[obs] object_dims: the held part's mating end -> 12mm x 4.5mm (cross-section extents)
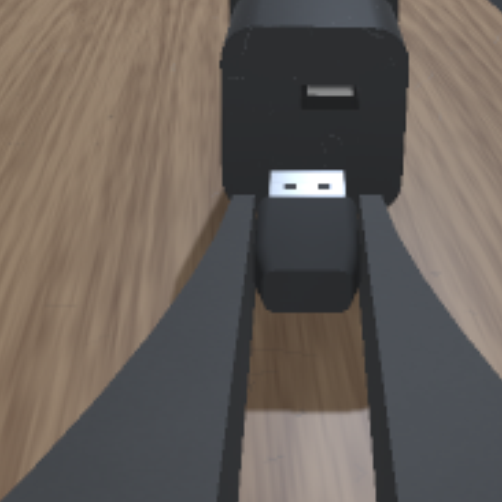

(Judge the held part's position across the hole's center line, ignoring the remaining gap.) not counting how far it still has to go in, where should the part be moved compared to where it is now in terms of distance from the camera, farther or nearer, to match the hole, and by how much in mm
farther, 1.9 mm
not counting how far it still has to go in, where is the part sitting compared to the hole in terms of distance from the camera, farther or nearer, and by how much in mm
nearer, 1.9 mm
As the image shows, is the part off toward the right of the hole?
No
